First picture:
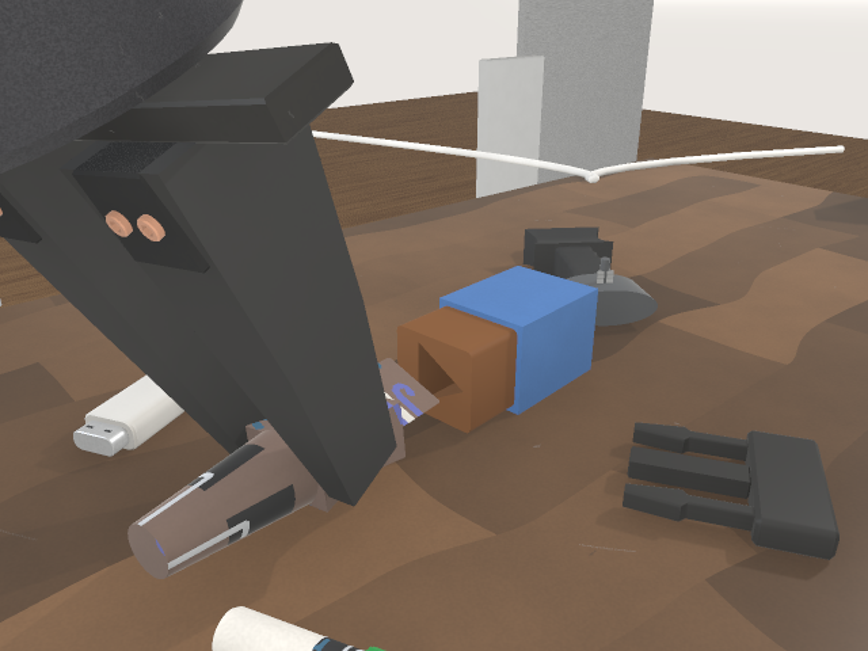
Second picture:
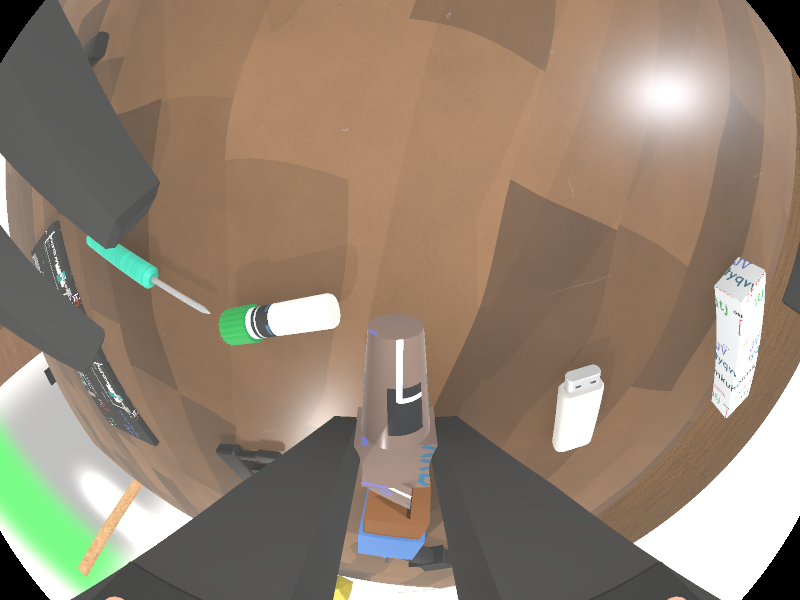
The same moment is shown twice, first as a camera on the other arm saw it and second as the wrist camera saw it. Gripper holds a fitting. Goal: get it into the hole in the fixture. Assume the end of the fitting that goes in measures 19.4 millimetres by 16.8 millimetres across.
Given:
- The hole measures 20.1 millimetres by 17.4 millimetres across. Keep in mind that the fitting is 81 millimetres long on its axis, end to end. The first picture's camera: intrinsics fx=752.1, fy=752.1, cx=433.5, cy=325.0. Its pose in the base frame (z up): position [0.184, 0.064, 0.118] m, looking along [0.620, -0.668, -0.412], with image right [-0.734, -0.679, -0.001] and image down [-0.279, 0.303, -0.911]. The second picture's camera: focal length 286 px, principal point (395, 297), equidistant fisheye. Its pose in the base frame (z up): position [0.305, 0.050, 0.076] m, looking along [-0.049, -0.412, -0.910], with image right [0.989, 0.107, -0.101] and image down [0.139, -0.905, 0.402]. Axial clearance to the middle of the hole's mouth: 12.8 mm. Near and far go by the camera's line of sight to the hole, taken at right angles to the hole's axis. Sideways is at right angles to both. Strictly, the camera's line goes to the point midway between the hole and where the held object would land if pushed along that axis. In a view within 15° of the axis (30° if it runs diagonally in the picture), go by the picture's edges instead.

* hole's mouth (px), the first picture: (432, 378)
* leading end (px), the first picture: (408, 392)
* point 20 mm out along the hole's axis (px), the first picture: (382, 404)
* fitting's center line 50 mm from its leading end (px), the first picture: (270, 477)
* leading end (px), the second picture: (395, 490)
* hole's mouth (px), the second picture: (399, 499)
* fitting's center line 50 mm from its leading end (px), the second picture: (395, 416)
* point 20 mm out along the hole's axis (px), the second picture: (404, 480)
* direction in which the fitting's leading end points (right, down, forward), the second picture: [0.00, 0.91, 0.42]
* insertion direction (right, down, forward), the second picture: [-0.11, 0.91, 0.41]
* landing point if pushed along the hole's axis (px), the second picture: (392, 502)
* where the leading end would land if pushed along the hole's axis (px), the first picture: (440, 376)
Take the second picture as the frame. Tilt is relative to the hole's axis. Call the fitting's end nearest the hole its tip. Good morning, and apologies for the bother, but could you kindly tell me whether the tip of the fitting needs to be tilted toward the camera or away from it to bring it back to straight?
Toward
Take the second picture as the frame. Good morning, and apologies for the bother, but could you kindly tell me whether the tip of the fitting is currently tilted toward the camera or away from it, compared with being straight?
Away
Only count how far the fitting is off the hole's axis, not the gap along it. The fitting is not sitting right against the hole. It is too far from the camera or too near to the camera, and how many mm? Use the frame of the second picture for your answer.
Too near to the camera, by 2.1 mm.
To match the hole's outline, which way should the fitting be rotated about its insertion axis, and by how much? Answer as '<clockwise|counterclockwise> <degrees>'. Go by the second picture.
clockwise 6
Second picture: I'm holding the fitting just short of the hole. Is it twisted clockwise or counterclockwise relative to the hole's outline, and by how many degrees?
Counterclockwise, 6 degrees.
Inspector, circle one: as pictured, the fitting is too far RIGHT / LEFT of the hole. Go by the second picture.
Left
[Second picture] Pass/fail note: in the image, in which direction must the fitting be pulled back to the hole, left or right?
Right
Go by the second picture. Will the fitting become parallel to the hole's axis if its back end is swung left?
no
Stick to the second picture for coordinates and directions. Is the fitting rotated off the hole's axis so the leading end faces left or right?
right
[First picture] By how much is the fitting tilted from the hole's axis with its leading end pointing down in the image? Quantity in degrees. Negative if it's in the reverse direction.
-3
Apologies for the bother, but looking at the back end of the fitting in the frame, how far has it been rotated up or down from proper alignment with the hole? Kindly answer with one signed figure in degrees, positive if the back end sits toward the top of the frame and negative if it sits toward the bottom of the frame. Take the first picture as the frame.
-3°
